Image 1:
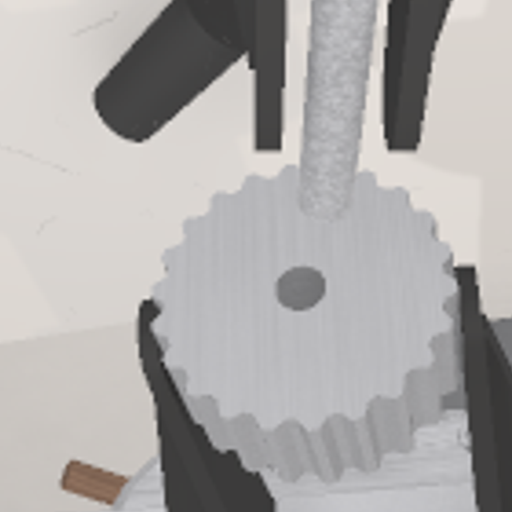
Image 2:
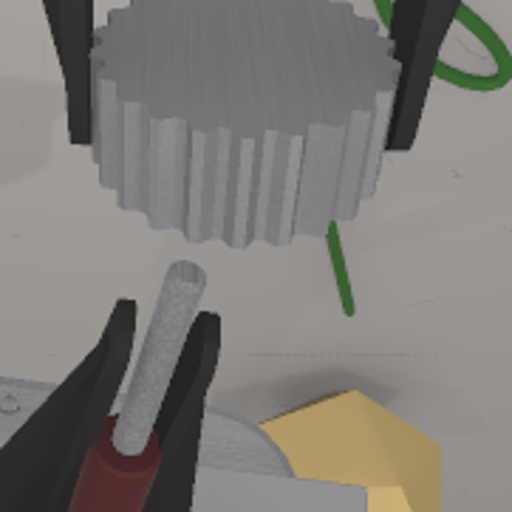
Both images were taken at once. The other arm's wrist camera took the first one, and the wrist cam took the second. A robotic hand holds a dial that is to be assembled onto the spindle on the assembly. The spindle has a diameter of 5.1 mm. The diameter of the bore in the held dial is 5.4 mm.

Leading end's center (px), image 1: (300, 288)
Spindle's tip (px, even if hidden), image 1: (324, 205)
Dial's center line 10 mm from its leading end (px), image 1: (313, 333)
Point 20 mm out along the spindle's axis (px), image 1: (312, 323)
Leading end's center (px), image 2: (235, 153)
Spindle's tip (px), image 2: (188, 272)
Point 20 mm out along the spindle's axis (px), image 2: (230, 151)
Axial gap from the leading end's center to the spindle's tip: 18 mm
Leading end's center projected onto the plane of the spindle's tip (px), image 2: (198, 256)
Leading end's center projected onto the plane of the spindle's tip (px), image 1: (309, 181)
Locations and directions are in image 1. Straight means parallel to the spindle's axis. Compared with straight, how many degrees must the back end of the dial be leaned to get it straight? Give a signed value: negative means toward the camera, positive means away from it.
-5°
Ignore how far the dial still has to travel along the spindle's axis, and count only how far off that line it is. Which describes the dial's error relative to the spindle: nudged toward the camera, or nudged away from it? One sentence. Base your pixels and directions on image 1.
It's nudged away from the camera.
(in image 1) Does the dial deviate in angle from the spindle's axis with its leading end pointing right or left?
Left
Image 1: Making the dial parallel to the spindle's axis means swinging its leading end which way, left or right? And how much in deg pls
11° right
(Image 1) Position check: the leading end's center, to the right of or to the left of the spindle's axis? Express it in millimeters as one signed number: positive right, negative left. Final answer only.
-2
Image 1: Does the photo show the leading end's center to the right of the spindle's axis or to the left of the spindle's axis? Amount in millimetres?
2 mm left
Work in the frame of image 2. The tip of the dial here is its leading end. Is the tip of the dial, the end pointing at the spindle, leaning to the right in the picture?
Yes
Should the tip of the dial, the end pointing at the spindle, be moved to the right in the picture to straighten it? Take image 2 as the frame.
No
